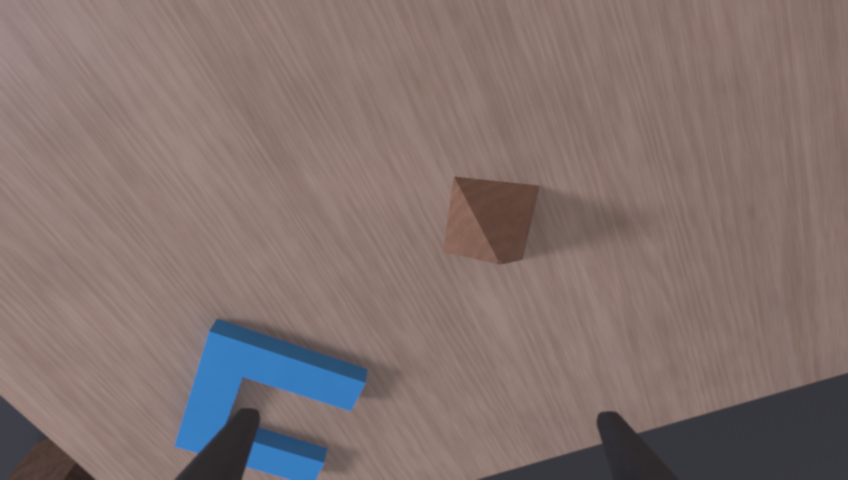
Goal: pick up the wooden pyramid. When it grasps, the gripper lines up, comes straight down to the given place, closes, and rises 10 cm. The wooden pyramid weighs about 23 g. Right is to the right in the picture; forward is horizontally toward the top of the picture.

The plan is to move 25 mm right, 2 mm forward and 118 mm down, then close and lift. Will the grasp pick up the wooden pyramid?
No.
